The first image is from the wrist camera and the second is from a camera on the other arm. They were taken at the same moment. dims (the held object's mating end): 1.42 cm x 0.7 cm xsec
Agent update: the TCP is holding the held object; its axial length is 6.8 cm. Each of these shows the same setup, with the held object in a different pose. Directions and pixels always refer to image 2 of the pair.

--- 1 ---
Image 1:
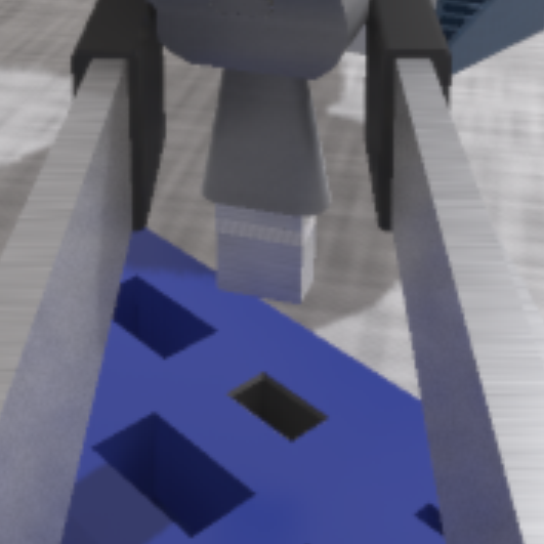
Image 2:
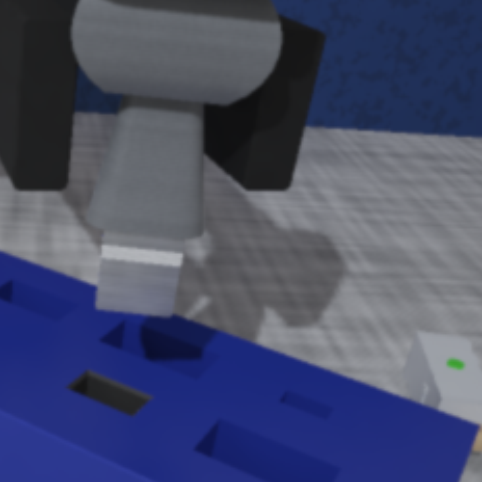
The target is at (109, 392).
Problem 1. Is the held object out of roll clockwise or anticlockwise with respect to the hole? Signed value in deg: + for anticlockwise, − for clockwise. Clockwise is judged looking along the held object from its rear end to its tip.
29
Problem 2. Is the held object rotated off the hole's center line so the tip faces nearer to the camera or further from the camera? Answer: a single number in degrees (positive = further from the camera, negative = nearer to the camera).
-1
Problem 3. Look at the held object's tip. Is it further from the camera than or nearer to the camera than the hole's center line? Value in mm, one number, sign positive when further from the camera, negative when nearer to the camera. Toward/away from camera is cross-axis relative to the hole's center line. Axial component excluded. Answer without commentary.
-0.6

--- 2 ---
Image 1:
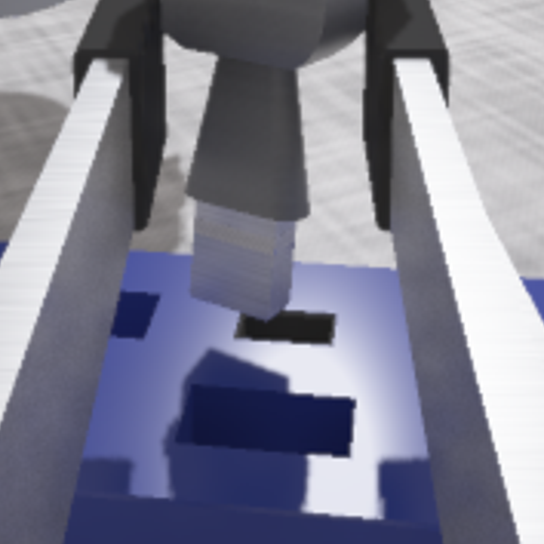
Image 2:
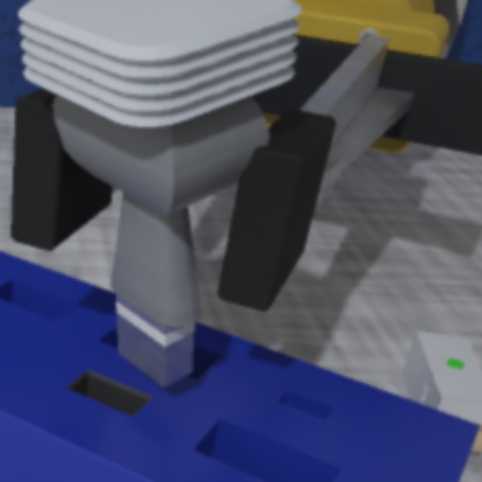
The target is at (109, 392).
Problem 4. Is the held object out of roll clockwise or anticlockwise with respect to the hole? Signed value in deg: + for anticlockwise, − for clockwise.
-21
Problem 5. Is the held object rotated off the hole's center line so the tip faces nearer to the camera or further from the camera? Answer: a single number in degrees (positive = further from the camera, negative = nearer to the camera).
7
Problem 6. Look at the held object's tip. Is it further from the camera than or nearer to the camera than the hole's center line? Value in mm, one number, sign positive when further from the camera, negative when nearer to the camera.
1.6
